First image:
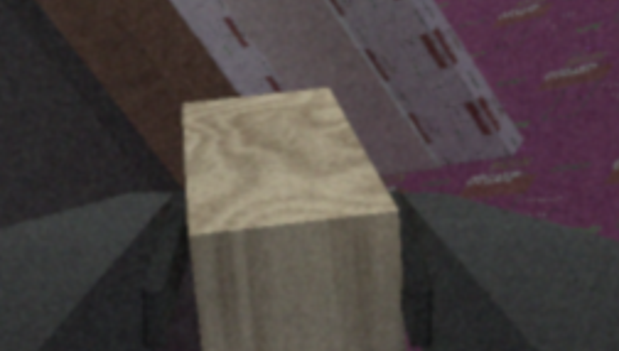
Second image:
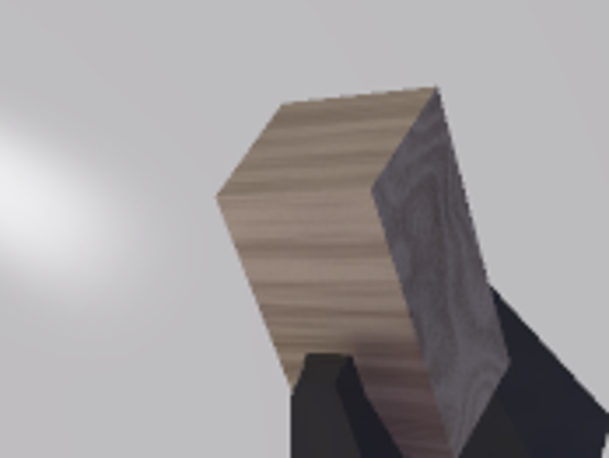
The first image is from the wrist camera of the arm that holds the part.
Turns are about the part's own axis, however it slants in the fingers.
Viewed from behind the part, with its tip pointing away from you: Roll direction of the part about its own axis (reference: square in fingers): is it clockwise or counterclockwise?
Counterclockwise
